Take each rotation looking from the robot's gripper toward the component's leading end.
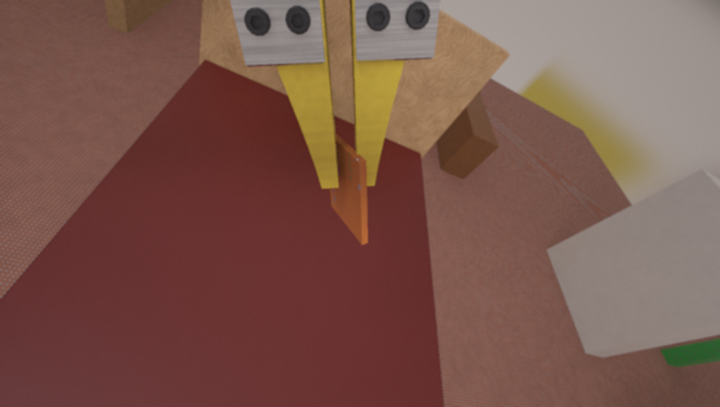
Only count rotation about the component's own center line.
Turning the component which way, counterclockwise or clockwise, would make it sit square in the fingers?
Clockwise
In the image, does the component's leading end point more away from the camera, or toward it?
Away
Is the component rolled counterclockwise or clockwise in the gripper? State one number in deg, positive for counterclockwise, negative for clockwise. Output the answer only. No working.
25.5
